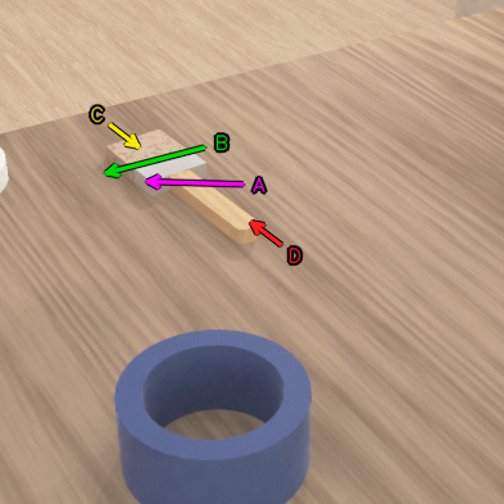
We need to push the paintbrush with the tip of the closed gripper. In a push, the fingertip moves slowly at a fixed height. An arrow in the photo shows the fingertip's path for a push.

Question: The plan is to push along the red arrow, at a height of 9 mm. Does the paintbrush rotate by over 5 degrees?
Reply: No.
